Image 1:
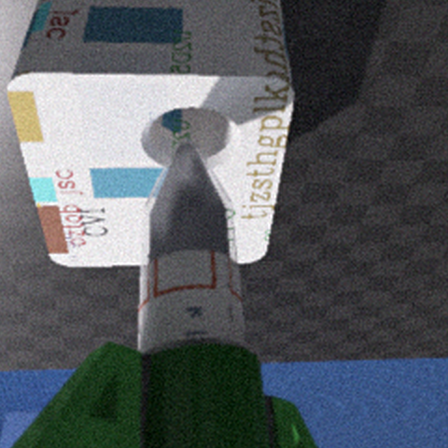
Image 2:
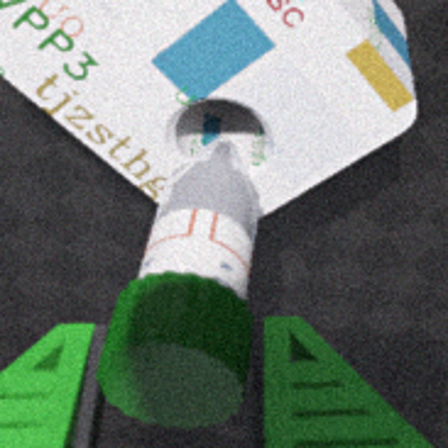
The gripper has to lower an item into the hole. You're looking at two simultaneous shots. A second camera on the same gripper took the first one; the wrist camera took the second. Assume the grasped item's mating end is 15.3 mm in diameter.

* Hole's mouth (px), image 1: x=191, y=140
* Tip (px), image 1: x=186, y=144
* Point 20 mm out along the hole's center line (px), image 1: x=189, y=236
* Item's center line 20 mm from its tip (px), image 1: x=189, y=244
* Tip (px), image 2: x=223, y=146
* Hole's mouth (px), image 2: x=219, y=143
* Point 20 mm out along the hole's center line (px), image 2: x=209, y=222
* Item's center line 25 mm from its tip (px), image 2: x=201, y=247
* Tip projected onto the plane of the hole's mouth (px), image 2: x=224, y=142
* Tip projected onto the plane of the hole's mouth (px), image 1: x=186, y=140
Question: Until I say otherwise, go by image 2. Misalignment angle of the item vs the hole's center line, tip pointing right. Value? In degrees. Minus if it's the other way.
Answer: 3
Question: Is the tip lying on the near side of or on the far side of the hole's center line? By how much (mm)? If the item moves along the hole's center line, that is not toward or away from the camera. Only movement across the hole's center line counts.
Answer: 1 mm to the near side
